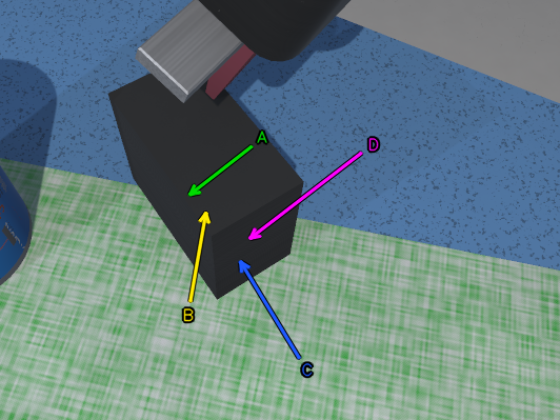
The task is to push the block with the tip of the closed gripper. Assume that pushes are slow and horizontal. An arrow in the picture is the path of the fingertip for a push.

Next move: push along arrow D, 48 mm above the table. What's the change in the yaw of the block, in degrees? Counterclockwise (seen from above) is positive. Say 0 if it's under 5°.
-28
